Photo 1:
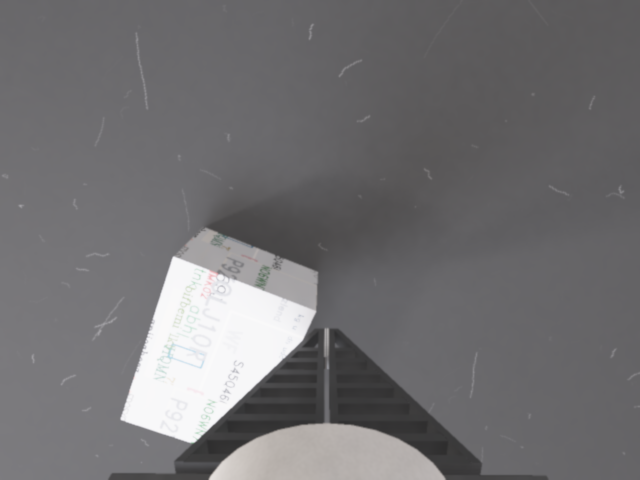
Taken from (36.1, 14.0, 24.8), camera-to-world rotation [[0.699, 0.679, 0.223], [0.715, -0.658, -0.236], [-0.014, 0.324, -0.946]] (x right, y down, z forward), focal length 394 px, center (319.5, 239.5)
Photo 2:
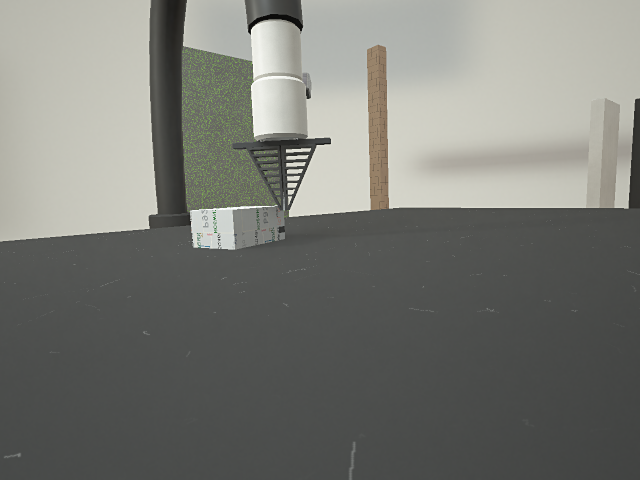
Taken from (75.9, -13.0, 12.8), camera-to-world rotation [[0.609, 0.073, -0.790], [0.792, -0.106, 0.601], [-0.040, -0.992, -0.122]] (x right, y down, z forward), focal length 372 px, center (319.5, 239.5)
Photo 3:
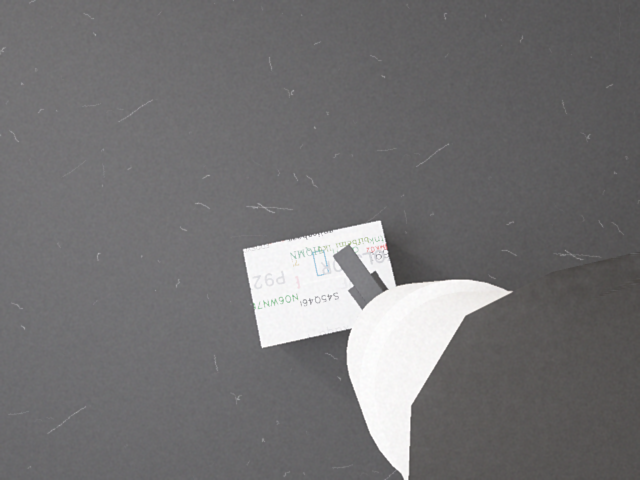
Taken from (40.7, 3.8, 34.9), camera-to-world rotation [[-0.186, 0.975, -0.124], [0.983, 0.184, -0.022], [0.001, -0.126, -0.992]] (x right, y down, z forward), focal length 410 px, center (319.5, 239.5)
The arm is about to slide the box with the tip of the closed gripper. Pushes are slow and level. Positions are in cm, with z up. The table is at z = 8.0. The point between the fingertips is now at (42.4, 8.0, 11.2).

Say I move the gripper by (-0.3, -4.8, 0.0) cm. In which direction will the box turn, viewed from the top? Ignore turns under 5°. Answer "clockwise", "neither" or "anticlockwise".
clockwise
